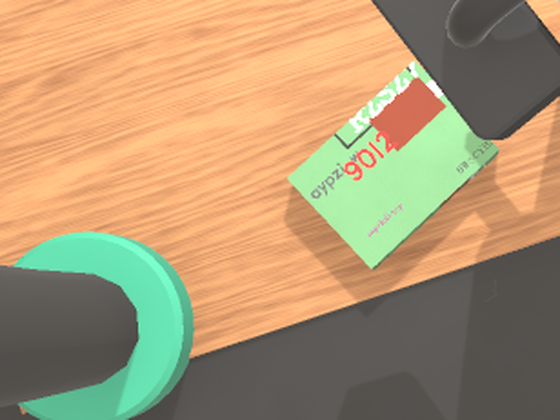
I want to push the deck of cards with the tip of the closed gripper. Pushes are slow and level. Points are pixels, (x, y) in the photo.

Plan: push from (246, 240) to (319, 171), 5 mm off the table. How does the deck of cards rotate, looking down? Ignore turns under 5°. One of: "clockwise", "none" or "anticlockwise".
clockwise
